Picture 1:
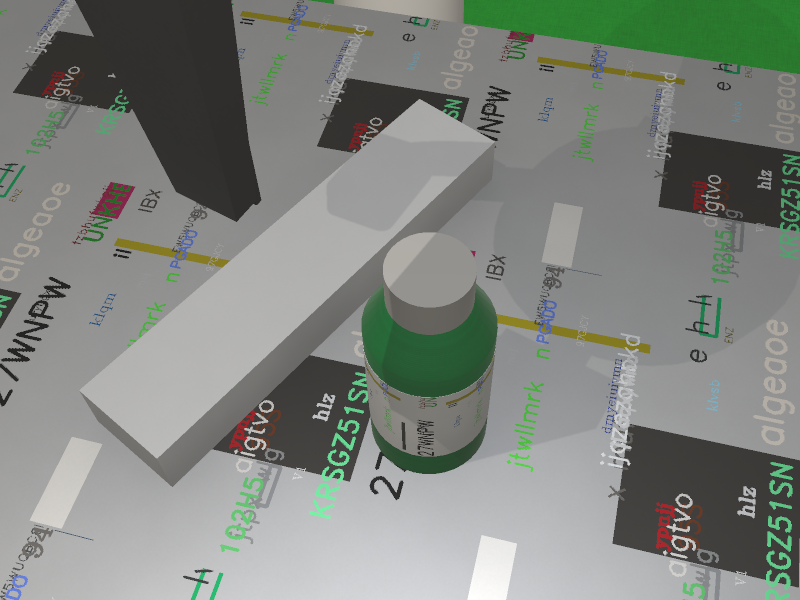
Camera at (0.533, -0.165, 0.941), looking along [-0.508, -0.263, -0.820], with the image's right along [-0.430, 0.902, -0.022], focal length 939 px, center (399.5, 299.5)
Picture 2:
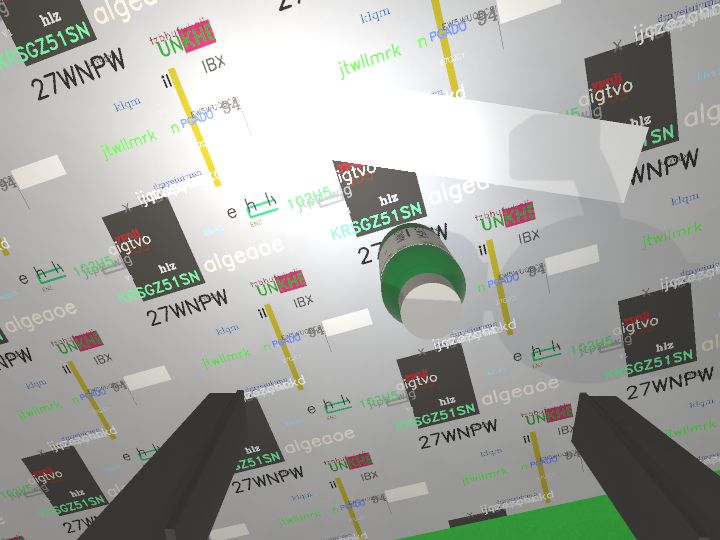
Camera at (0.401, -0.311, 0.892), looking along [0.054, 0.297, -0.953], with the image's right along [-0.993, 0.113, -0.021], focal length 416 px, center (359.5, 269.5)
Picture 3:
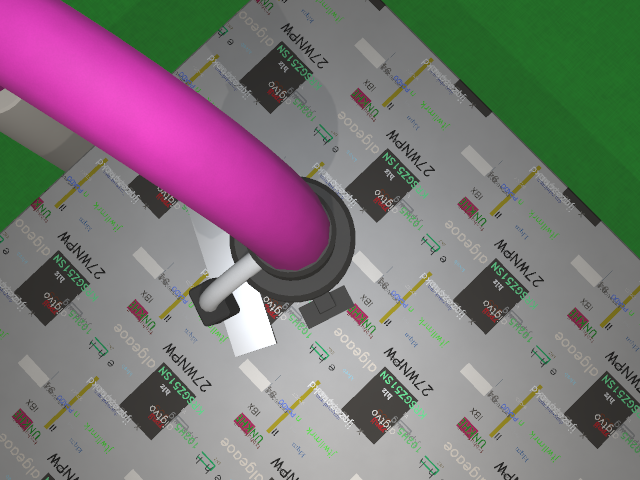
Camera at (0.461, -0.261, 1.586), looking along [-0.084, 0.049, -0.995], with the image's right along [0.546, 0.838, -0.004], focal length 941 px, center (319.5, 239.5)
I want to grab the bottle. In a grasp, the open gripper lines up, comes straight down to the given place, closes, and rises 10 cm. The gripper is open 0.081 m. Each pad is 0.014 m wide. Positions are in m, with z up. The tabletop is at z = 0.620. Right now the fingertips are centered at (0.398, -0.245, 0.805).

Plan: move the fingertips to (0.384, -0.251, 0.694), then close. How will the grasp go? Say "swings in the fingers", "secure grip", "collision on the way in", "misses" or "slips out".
slips out

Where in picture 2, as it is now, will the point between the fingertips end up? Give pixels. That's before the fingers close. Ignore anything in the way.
(416, 261)

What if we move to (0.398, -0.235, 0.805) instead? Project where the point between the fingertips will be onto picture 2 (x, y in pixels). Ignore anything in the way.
(412, 448)

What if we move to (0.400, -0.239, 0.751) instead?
(392, 338)

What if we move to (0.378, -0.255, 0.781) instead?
(467, 329)

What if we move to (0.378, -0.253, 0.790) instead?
(476, 350)

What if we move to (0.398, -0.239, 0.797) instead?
(408, 416)

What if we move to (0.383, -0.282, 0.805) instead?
(461, 267)

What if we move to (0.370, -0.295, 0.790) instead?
(504, 193)

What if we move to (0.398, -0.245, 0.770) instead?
(399, 348)
